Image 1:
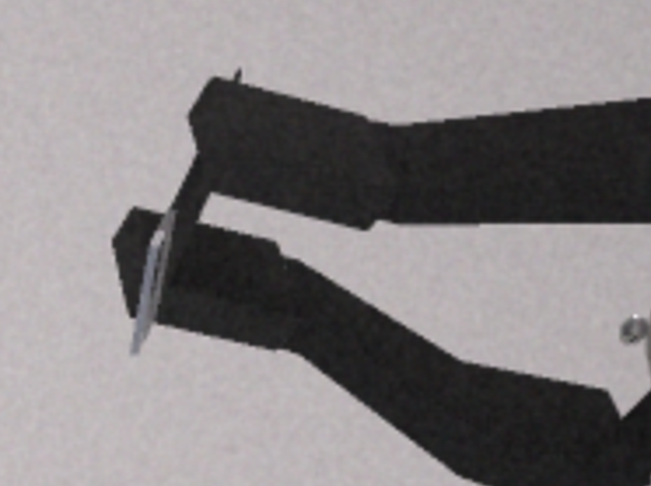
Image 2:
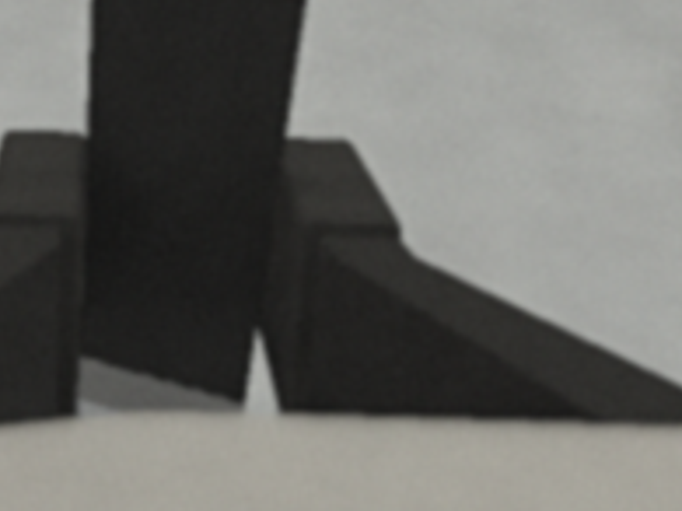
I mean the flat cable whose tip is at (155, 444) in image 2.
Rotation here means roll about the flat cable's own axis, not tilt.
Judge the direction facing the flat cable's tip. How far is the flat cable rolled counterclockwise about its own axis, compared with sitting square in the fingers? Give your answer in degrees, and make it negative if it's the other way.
19

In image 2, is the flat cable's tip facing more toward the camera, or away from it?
away
